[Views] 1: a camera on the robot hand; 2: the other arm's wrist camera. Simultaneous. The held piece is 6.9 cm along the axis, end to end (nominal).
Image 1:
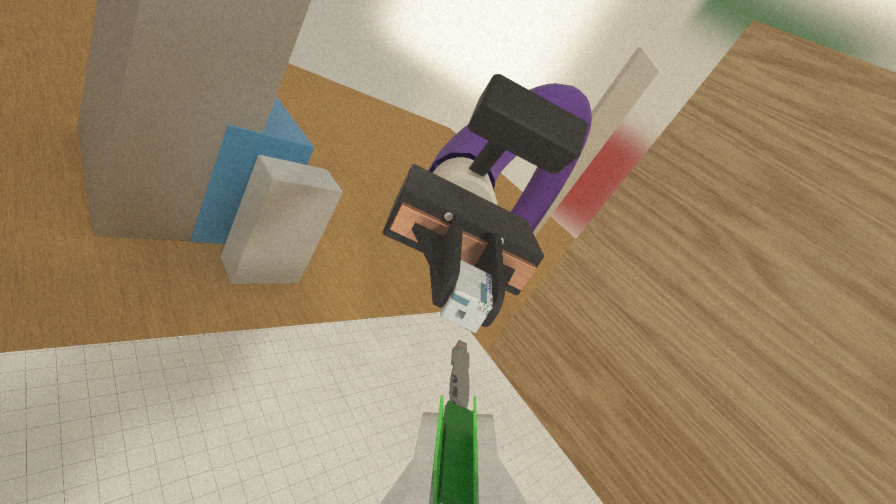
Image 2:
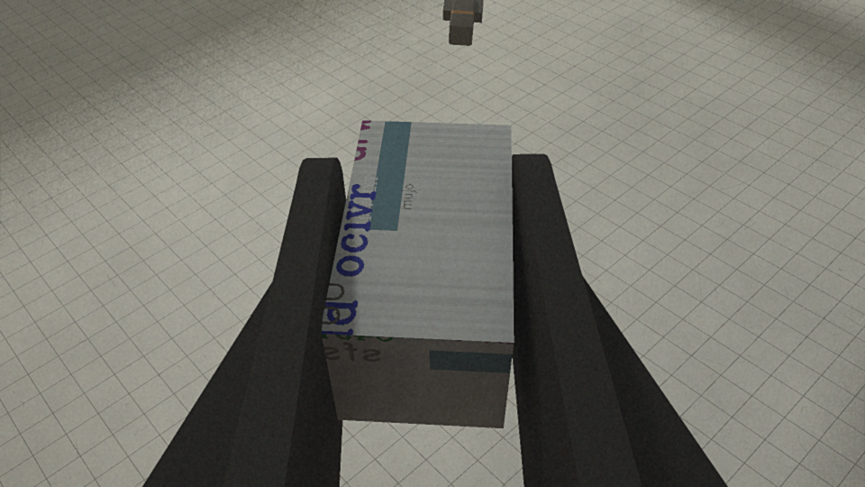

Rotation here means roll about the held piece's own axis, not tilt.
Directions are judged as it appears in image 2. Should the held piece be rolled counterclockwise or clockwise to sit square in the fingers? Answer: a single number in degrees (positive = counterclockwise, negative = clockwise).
-25.7

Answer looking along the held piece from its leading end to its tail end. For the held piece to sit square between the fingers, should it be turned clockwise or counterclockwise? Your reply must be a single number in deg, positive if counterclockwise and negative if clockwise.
-25.7

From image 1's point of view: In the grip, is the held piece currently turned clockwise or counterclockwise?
Clockwise
